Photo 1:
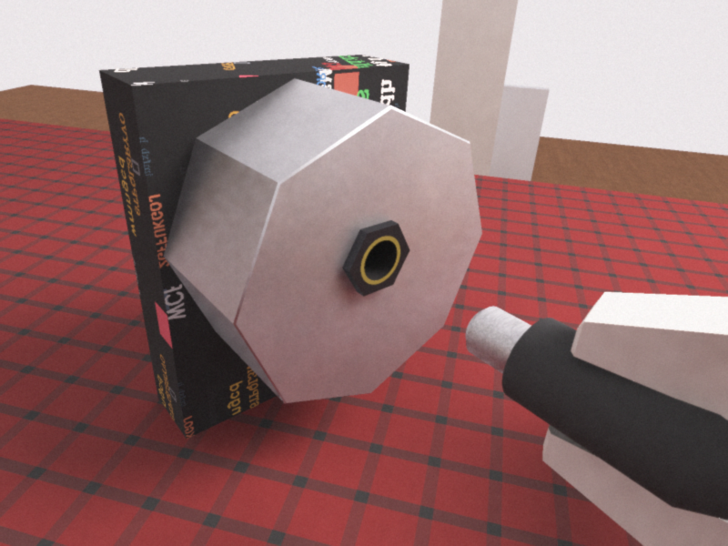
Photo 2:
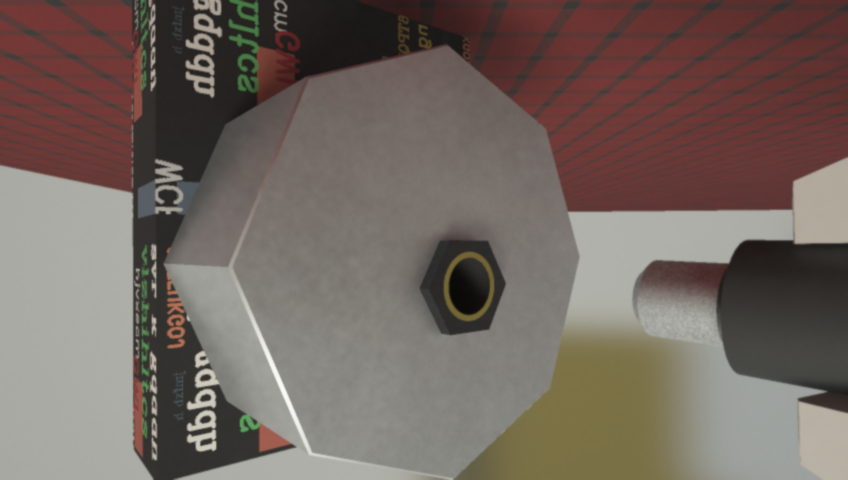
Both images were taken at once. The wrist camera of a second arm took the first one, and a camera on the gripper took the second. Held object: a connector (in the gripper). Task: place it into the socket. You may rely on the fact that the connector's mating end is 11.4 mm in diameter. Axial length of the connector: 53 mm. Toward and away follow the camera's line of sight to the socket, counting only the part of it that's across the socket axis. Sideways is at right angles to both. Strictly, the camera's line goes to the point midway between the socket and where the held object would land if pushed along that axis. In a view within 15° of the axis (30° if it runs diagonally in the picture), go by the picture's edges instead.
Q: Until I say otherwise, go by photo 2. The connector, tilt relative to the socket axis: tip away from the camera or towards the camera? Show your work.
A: If it were straight, the connector would be seen about 61° from end-on
It's seen about 64° from end-on
Its tail end leans 64 - 61 = 3° away from the camera, so its tip points towards the camera
So: towards
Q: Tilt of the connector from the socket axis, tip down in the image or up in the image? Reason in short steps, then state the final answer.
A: Tip at [645, 296]
20 mm back along its center line: [800, 312]
If it were straight, that would be at [798, 306]
The difference has a component of 5.6 px down in the image
At about 8.08 px/mm, that's 5.6 / 8.08 = 0.7 mm
Its tail end leans asin(0.7 / 20) = 2° that way, so its tip points up in the image
So: up
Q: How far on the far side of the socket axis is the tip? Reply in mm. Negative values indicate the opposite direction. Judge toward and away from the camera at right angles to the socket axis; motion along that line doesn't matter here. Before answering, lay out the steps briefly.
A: Photo 2: tip at [645, 296], socket at [469, 286]
Photo 1: tip at [478, 326], socket at [380, 260]
Let g be the gap along the axis, d the offset away from photo 2's camera, and s the offset downward in photo 2
s ≈ -0.2 mm
In photo 2 it looks 26.9 mm out along the axis: 0.69 g + 0.72 d = 26.9
In photo 1 it looks 25.6 mm out along the axis: 0.76 g - 0.55 d - 0.34 s = 25.6
Solving: g = 35.8 mm, d = 3.1 mm
So: 3.1
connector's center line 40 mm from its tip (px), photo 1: [663, 435]
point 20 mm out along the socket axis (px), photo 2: [549, 291]
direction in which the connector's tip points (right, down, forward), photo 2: [-0.66, -0.02, 0.76]
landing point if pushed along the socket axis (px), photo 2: [480, 285]
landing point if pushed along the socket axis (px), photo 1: [372, 263]
